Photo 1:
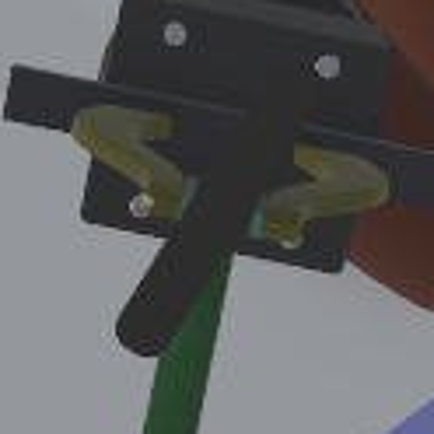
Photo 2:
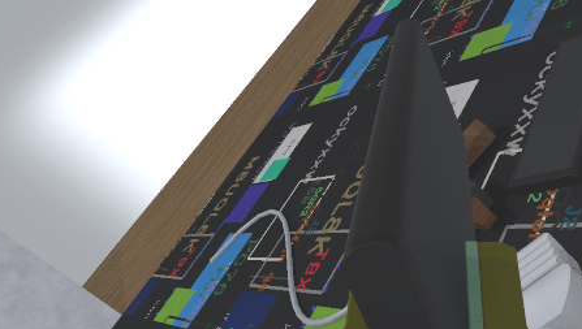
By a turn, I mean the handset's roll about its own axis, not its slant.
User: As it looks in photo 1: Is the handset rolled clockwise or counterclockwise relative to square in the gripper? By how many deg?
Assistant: Clockwise, 20.1°
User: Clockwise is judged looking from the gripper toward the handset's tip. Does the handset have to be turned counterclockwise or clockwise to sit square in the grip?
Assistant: Clockwise
